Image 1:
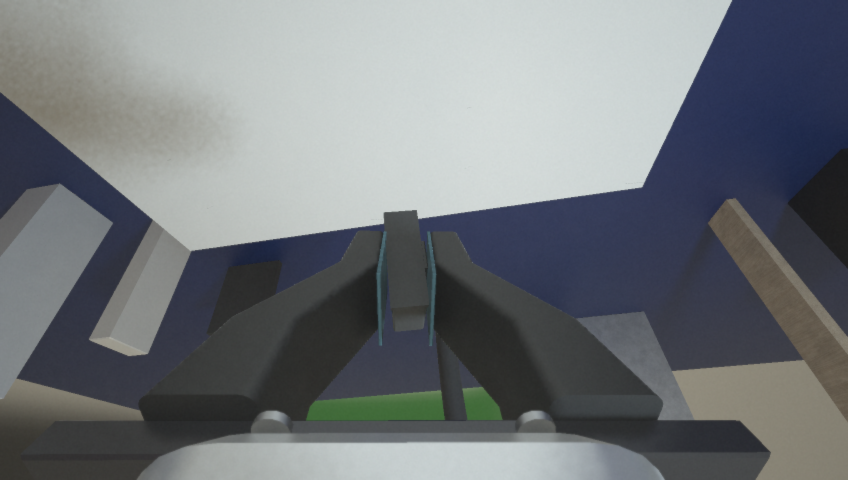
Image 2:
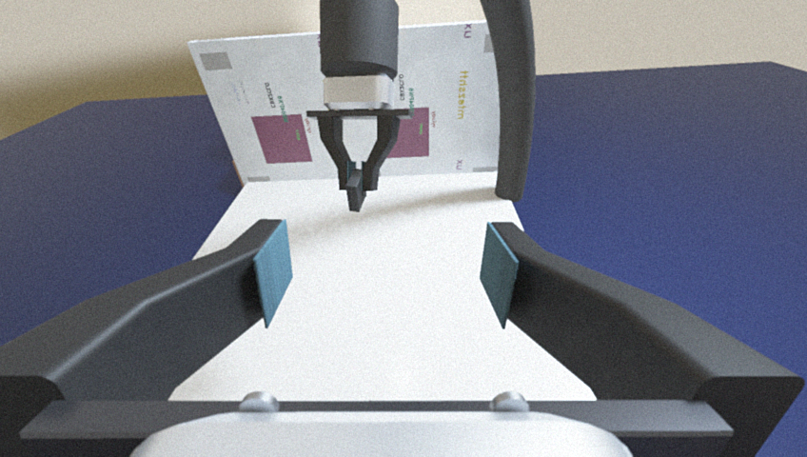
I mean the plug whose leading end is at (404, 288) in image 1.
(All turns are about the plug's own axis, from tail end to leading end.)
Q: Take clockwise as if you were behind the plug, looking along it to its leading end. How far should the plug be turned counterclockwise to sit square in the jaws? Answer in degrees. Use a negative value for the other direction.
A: -5.9
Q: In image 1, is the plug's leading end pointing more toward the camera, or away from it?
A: Away
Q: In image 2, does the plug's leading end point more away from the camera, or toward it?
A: Toward
